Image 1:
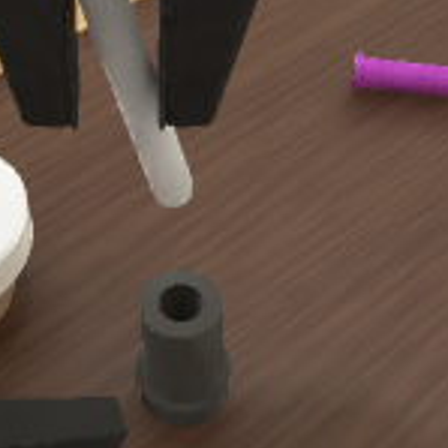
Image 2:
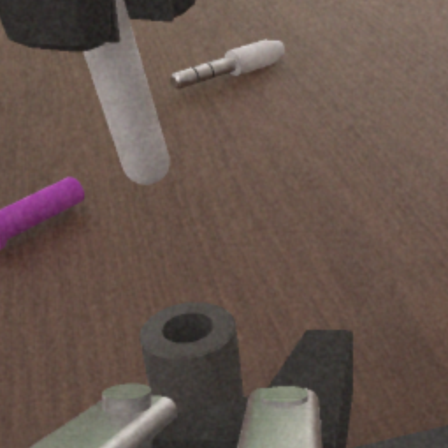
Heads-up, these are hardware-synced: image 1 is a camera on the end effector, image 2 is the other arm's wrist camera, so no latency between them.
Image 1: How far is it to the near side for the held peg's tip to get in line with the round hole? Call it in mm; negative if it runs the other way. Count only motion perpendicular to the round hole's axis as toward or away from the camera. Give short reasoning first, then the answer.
Image 1: bottom at [177, 199], round hole at [180, 302]
Image 2: bottom at [151, 179], round hole at [187, 327]
Let g be the gap along the axis, d the offset away from image 1's camera, and s the offset to the right in image 1
s ≈ 0.1 mm
In image 1 it looks 17.3 mm out along the axis: 0.56 g + 0.83 d = 17.3
In image 2 it looks 22.9 mm out along the axis: 0.82 g + 0.32 d + 0.48 s = 22.9
Solving: g = 26.8 mm, d = 2.8 mm
Final answer: +2.8

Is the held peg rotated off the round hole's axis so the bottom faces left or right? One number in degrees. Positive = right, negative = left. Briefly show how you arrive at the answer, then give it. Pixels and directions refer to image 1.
Bottom at [177, 199]
30 mm back along its center line: [130, 72]
If it were straight, that would be at [172, 68]
The difference has a component of 41.5 px left
At about 6.7 px/mm, that's 41.5 / 6.7 = 6.2 mm
Its back end leans asin(6.2 / 30) = 12° that way, so its bottom points right
Final answer: +12
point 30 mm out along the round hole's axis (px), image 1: [176, 199]
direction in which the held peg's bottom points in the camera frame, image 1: [0.27, 0.70, 0.66]
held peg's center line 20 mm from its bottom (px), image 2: [114, 61]
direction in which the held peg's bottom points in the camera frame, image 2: [0.09, 0.75, 0.66]
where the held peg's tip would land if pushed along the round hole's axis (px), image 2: [174, 324]
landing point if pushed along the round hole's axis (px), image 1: [180, 291]
